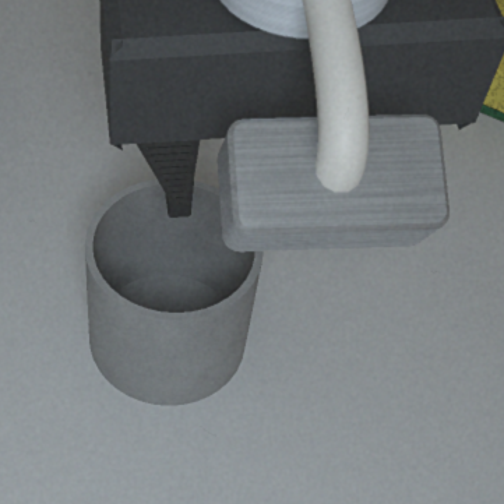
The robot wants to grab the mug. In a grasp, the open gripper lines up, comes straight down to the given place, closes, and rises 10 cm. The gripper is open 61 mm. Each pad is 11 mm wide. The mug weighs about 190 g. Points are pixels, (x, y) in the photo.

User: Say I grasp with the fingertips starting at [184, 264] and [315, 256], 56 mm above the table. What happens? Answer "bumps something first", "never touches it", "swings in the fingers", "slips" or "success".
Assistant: success
